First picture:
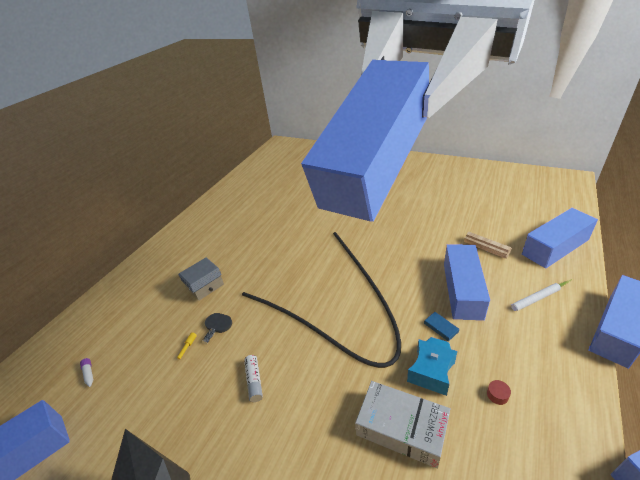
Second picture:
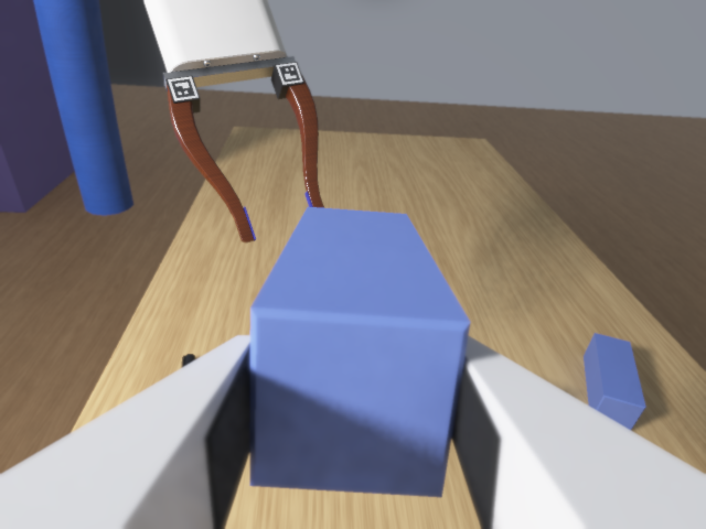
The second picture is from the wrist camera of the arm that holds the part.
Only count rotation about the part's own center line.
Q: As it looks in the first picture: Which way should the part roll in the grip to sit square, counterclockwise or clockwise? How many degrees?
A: Clockwise, 4°

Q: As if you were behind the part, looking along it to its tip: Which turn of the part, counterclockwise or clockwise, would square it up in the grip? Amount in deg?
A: Counterclockwise, 4°

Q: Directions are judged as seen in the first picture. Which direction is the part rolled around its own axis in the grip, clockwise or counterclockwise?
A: Counterclockwise

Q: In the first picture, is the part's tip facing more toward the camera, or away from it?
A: Toward

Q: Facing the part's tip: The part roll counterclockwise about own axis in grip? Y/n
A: Yes
